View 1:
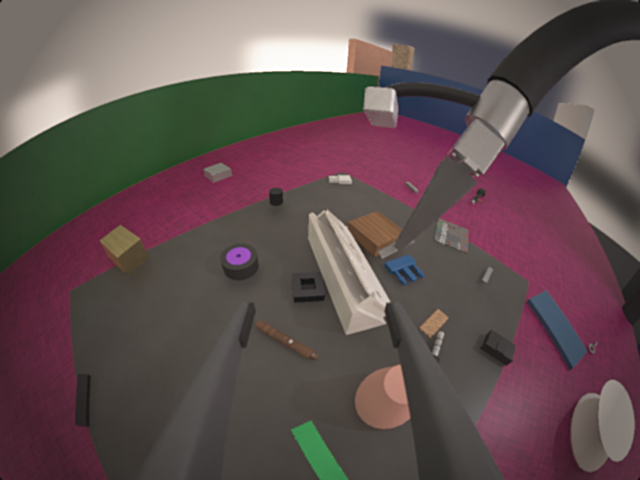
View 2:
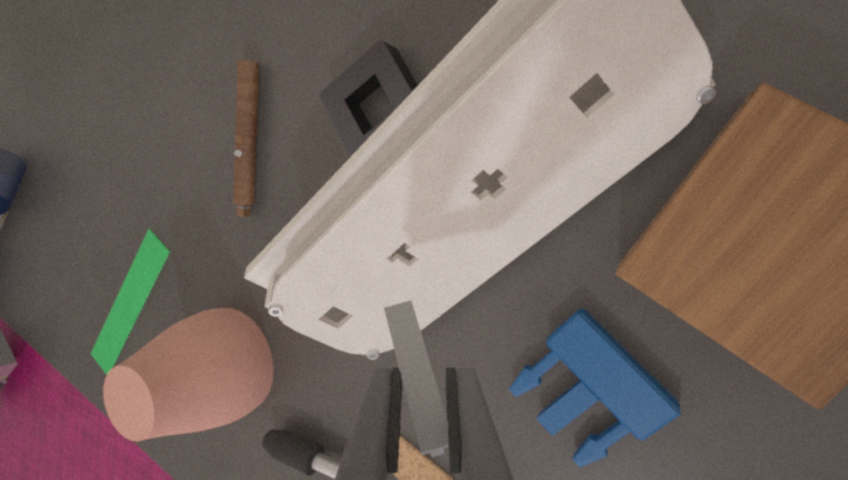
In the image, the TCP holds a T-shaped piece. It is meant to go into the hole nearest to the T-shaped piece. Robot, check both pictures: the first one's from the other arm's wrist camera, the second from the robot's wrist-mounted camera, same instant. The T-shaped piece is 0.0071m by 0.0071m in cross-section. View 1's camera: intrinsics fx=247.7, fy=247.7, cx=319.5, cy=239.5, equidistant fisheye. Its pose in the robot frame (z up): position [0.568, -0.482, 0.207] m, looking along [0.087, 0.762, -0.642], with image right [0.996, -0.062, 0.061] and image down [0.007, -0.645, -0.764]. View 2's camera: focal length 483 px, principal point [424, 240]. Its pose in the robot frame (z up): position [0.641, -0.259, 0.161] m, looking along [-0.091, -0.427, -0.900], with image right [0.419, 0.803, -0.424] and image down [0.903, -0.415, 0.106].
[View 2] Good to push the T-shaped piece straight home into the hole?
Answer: Not yet. Tilt the T-shaped piece's tail end 7.6 degrees left and 13.8 degrees to the near side, pivoting on its tip. Twist it 39.7 degrees counterclockwise, as seen from its tail end. Shift the T-shaped piece 3.6 mm right and 1.5 mm to the far side. Then guide it straight in.
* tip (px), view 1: [380, 255]
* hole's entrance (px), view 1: [364, 268]
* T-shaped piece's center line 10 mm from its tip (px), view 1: [389, 250]
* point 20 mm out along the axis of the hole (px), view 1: [380, 255]
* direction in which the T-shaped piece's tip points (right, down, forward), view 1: [-0.89, 0.44, 0.13]
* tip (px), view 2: [398, 309]
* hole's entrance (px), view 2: [405, 257]
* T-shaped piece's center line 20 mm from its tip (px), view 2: [419, 385]
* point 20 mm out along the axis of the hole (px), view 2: [413, 310]
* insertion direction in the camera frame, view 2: [-0.13, -0.65, 0.75]
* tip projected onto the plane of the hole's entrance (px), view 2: [392, 255]
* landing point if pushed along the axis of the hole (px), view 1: [363, 268]
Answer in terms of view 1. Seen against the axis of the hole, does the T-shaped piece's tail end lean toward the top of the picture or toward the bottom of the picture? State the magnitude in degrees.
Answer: down, 12.0 degrees
